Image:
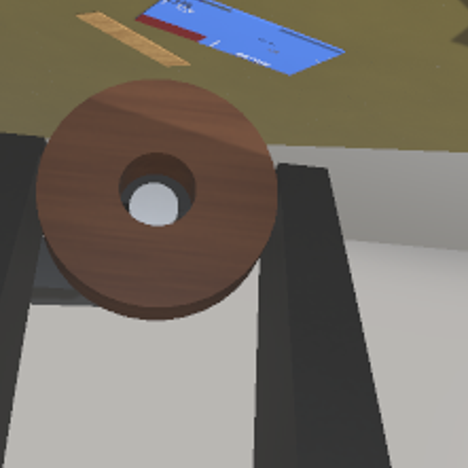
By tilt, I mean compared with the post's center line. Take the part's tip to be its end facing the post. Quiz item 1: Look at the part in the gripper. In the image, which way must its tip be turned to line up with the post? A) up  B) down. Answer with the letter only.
A
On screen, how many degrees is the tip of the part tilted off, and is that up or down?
7°, down
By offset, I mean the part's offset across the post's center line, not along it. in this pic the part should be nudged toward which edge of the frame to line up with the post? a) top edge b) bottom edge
a
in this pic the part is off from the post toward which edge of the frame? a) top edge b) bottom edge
b
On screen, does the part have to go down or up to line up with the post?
Up
